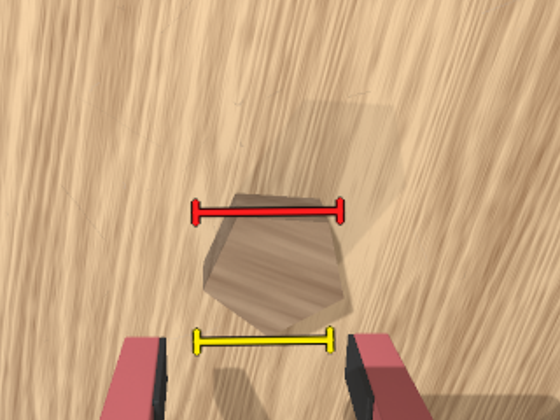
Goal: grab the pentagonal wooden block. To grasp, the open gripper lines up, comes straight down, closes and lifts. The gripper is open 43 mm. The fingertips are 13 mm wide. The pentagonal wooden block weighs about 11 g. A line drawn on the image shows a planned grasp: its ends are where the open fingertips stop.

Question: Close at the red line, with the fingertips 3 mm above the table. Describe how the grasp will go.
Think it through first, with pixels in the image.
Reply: Open fingertips: (195, 212) and (340, 211)
Way in: clear.
The fingers overlap it by 13 mm from their tips.
Width at the pads: 31 mm
Once gripped, the pads press on it about 20° from head-on.
Weight: about 11 g
Center of mass: (273, 260), 14 mm horizontally from the middle of where it's gripped
The pads can hold that.
Answer: It's held firmly, and lifts cleanly.
